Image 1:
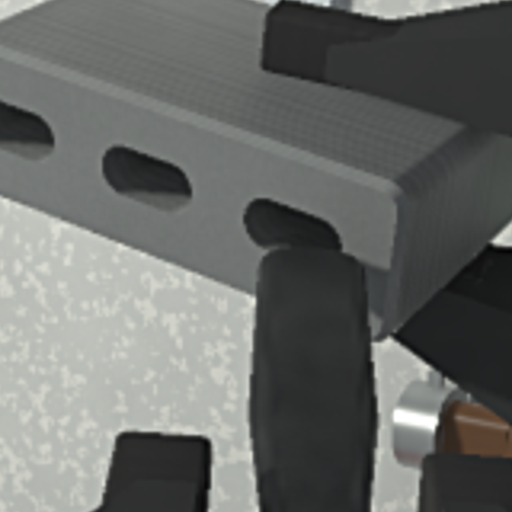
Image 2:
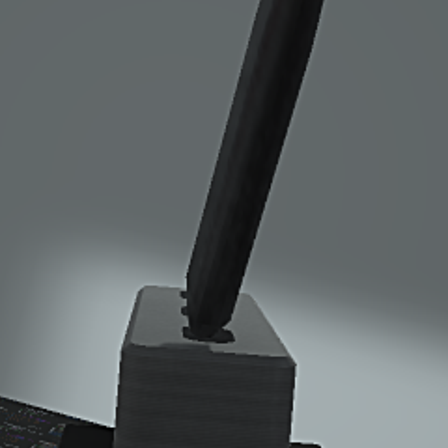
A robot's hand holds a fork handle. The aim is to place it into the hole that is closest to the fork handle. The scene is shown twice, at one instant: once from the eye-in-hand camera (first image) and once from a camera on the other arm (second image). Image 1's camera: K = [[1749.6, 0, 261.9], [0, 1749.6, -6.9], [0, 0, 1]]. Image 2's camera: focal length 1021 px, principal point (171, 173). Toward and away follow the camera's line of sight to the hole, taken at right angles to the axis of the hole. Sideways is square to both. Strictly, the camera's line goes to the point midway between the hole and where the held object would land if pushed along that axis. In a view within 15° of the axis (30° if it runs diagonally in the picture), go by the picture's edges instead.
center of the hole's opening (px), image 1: (292, 233)
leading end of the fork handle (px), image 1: (311, 261)
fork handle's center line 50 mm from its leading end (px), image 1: (313, 460)
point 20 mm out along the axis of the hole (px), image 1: (204, 299)
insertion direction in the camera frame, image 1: [0.51, -0.26, 0.82]
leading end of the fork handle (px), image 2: (201, 319)
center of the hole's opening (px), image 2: (208, 334)
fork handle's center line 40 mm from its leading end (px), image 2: (280, 41)
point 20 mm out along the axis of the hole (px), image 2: (220, 187)
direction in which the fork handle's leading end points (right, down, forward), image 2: [-0.21, 0.86, 0.47]
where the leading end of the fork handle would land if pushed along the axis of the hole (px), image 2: (200, 338)
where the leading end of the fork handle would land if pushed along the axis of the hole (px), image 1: (321, 253)
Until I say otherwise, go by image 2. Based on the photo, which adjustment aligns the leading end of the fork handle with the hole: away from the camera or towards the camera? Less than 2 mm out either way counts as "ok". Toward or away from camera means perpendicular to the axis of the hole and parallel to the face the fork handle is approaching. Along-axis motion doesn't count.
away
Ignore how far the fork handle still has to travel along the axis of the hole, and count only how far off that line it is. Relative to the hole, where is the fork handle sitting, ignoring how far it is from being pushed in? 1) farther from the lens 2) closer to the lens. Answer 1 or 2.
2
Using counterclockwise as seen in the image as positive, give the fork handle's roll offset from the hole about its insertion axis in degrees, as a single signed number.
4
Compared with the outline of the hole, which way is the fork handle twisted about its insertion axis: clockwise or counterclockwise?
It's twisted counterclockwise.
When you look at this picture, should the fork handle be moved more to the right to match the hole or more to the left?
right
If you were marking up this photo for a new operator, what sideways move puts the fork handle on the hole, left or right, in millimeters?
Right, 1.0 mm
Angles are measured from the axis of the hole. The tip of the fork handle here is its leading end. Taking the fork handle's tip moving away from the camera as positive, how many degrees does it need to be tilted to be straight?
-28°
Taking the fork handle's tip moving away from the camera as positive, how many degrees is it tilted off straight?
28°
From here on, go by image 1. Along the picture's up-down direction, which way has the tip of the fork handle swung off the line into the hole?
Upward
